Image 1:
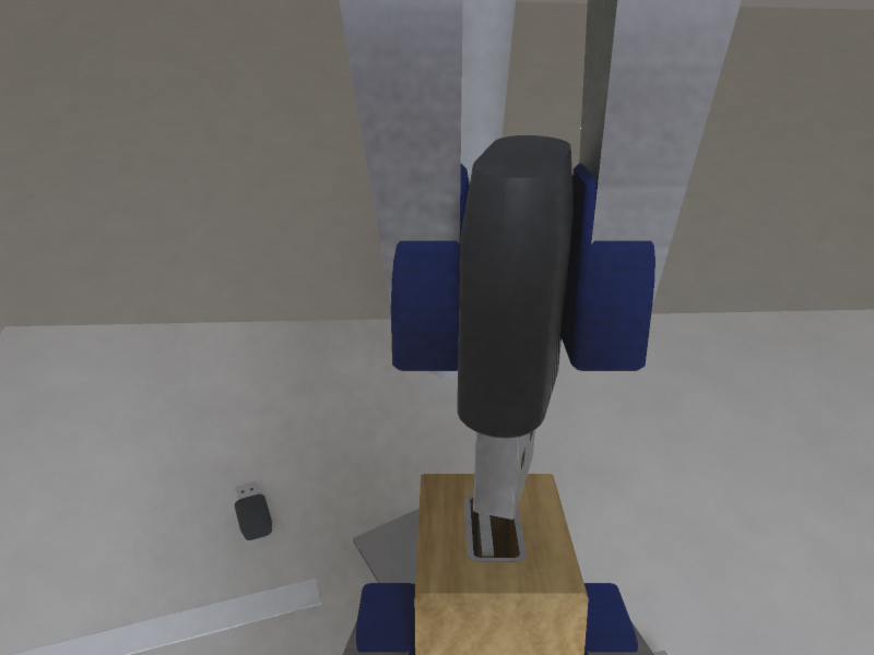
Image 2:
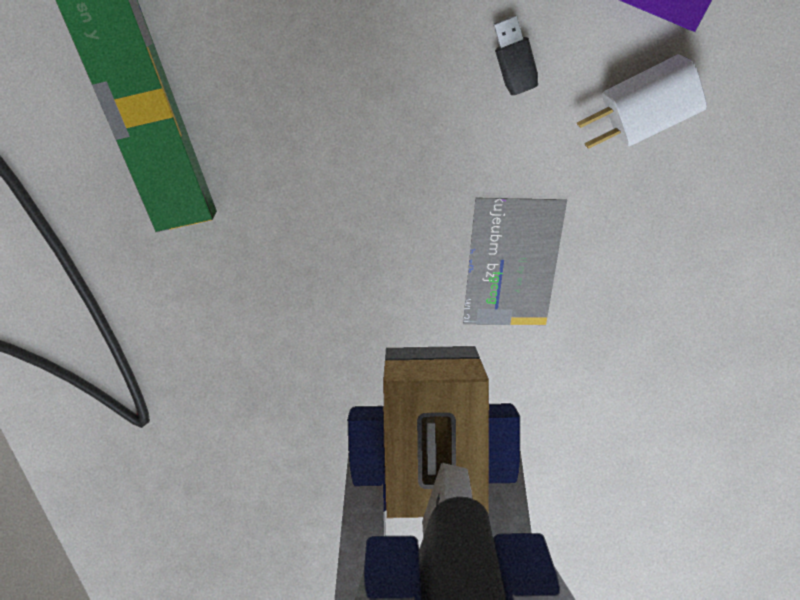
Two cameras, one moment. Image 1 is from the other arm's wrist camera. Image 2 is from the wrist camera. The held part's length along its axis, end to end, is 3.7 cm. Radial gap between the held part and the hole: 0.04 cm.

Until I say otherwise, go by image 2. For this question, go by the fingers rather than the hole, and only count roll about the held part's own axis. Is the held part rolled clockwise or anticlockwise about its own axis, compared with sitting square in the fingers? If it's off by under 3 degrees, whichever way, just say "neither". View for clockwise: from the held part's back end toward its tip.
Clockwise
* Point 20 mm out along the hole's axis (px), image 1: (497,373)
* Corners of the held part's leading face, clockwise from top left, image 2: (441,461), (468,467), (447,527), (421,521)
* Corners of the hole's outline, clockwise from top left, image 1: (469,497), (510,497), (520,558), (473,558)
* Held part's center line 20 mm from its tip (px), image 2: (454,583)
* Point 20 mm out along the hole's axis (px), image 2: (443,506)
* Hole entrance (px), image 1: (493,525)
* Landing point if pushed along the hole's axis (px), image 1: (502,546)
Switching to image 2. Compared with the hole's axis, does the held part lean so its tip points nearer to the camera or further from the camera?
Nearer
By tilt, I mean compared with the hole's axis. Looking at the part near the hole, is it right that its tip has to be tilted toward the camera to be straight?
No
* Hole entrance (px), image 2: (436,451)
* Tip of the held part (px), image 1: (504,482)
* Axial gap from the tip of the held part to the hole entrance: 8.4 mm
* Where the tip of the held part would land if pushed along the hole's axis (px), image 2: (441,472)
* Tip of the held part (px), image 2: (444,495)
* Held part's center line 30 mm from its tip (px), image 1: (519,229)
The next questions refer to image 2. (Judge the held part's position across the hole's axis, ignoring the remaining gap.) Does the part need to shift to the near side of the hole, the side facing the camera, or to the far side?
near
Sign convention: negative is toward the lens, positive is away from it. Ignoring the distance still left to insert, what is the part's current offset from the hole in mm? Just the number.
4.2
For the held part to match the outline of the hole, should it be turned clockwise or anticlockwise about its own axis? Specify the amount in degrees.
Anticlockwise, 16 degrees
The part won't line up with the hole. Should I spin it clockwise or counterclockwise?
Spin it 16° counterclockwise.
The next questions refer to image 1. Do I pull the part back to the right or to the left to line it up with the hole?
left
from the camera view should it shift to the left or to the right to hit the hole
to the left
